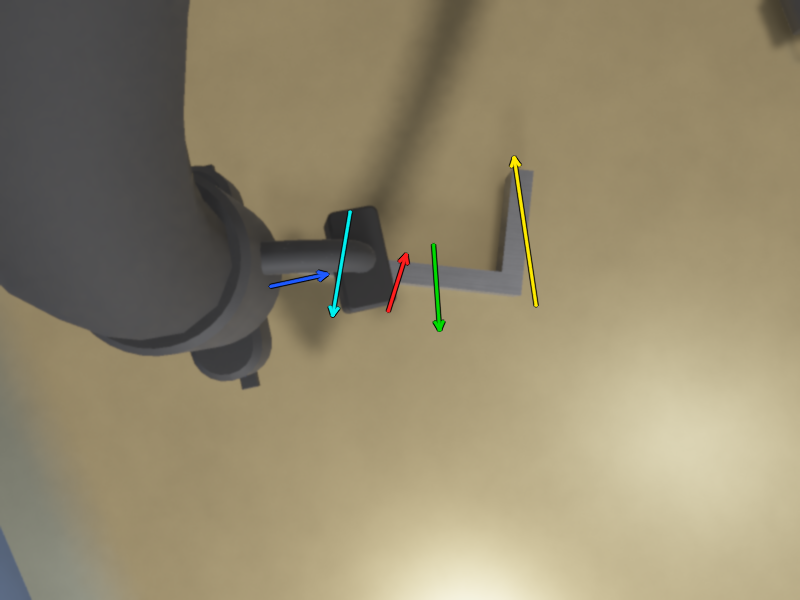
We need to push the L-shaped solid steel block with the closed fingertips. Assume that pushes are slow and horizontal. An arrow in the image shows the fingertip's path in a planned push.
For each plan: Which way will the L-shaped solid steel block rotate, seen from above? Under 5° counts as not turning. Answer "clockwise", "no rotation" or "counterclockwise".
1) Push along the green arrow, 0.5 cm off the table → no rotation
